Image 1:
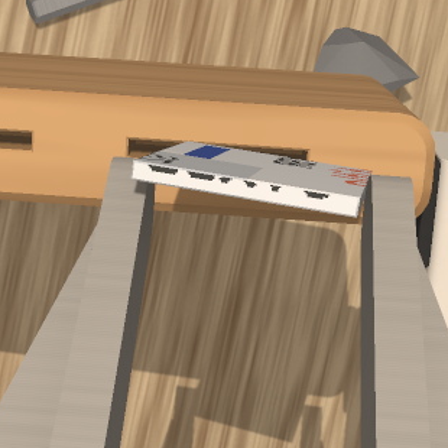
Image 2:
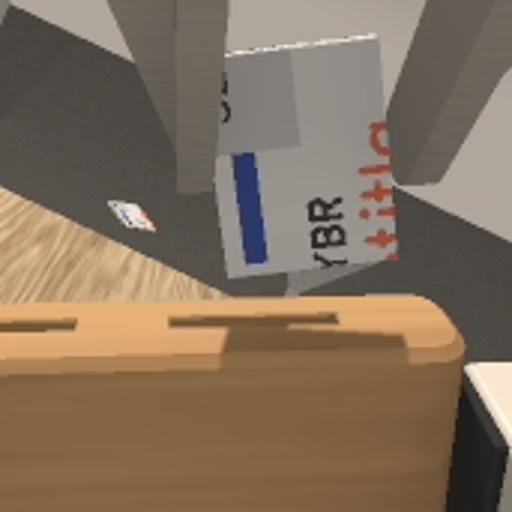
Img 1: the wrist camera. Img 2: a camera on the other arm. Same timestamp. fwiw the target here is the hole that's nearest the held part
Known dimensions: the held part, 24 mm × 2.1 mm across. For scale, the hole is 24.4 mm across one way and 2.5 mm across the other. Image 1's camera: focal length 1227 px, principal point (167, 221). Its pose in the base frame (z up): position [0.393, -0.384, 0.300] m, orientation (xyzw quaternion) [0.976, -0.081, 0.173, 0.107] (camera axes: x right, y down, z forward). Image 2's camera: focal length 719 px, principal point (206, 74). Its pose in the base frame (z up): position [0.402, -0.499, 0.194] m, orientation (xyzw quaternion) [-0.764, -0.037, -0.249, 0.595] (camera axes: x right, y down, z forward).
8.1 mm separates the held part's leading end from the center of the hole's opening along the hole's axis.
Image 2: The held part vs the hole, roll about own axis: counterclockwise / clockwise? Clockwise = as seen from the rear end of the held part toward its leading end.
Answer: Clockwise
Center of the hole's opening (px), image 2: (254, 319)
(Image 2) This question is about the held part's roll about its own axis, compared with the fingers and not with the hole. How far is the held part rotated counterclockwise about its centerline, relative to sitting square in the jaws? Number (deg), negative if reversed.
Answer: -5
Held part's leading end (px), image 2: (311, 266)
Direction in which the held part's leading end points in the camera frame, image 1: [0.20, -0.13, 0.97]
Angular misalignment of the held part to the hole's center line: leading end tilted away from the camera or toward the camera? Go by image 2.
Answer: Toward
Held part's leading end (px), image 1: (277, 163)
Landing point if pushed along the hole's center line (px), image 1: (276, 154)
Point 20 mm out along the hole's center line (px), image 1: (213, 180)
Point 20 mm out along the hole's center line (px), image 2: (259, 191)
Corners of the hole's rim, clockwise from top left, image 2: (169, 316), (335, 313), (339, 323), (169, 327)
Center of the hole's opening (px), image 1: (217, 154)
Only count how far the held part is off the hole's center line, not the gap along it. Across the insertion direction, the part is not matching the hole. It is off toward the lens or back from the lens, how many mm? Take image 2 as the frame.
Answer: Back from the lens, 2.1 mm.
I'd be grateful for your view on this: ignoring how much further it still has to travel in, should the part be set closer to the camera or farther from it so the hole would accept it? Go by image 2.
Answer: closer
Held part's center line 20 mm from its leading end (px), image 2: (296, 132)
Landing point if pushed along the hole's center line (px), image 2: (308, 316)
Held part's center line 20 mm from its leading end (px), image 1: (257, 177)
